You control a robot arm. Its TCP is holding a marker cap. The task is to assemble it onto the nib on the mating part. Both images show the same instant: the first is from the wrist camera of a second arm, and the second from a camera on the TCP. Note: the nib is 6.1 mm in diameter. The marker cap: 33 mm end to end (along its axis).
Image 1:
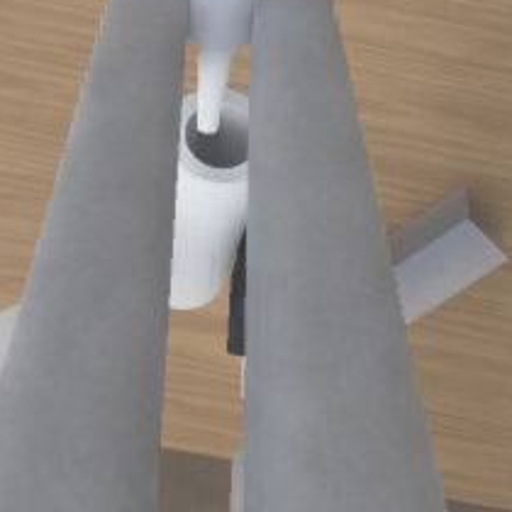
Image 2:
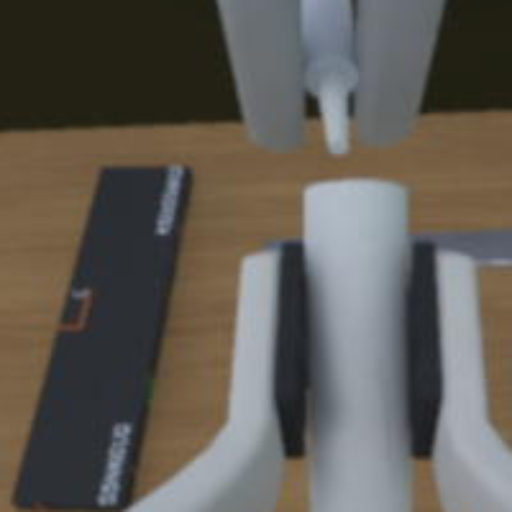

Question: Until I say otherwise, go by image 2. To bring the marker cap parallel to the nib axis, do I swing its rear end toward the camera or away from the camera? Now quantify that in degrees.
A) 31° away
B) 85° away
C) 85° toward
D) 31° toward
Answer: D
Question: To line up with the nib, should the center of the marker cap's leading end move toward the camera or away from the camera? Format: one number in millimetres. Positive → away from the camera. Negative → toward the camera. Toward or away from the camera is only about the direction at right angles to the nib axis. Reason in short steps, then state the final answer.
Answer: Image 2: leading end at [355, 189], nib at [338, 147]
Image 1: leading end at [221, 135], nib at [207, 127]
Let g be the gap along the axis, d the offset away from image 2's camera, and s the offset to the right in image 2
s ≈ 1.1 mm
In image 2 it looks 4.0 mm out along the axis: 0.73 g + 0.69 d - 0.01 s = 4.0
In image 1 it looks 0.6 mm out along the axis: 0.84 g - 0.54 d + 0.03 s = 0.6
Solving: g = 2.6 mm, d = 3.0 mm
Final answer: -3.0
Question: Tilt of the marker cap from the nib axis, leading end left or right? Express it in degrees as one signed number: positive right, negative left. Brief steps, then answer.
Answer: Leading end at [355, 189]
30 mm back along its center line: [361, 502]
If it were straight, that would be at [390, 483]
The difference has a component of 33.4 px left
At about 11.47 px/mm, that's 33.4 / 11.47 = 2.9 mm
Its rear end leans asin(2.9 / 30) = 6° that way, so its leading end points right
Final answer: 6
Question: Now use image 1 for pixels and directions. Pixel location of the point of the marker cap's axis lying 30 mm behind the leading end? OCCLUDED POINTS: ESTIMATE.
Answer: [184, 255]
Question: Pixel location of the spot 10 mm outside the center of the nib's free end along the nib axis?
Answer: [196, 221]
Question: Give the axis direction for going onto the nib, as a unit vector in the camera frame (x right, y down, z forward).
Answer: [0.08, -0.84, -0.54]
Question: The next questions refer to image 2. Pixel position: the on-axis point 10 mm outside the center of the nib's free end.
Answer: [348, 231]
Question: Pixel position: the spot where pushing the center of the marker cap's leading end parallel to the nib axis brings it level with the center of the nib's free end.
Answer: [353, 168]
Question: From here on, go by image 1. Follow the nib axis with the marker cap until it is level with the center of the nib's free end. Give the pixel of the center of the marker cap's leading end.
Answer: [224, 110]
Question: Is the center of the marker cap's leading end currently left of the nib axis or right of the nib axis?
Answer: Right
